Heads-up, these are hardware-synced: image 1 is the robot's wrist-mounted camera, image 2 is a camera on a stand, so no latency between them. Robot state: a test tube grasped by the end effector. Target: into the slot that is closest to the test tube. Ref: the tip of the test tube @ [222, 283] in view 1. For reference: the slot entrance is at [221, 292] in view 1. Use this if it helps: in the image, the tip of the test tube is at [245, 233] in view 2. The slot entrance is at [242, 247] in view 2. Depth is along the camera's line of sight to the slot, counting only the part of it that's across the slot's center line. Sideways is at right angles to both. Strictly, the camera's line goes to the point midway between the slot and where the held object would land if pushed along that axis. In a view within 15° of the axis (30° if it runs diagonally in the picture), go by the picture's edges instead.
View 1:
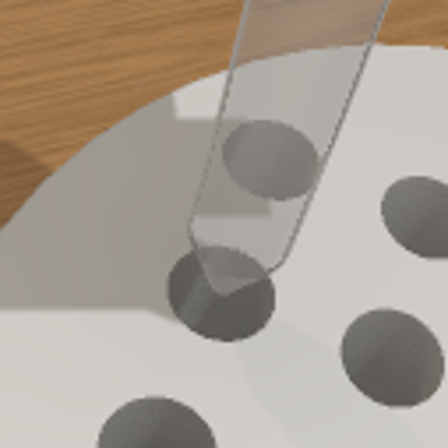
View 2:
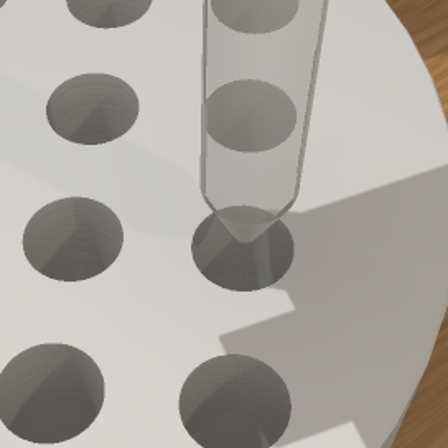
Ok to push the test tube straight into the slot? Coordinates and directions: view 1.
Yes. It's lined up and straight, so push it straight in.
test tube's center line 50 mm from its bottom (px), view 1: [286, 96]
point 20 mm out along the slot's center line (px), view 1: [244, 230]
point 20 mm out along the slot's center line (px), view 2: [247, 186]
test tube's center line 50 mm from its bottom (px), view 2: [261, 48]
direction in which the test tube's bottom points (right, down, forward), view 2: [0.03, 0.51, 0.86]
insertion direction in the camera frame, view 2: [0.04, 0.51, 0.86]
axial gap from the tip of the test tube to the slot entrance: 3.9 mm
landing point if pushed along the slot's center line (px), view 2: [244, 244]
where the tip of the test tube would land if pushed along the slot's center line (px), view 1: [218, 295]
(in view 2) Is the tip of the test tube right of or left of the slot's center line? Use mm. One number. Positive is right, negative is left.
0.3
